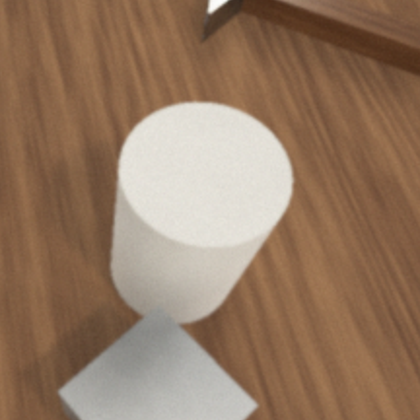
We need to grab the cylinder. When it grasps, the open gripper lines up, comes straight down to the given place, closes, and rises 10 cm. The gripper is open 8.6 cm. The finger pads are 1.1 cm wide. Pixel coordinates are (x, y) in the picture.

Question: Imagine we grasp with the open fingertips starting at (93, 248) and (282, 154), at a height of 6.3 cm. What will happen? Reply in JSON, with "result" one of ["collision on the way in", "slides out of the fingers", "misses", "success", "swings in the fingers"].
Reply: {"result": "success"}
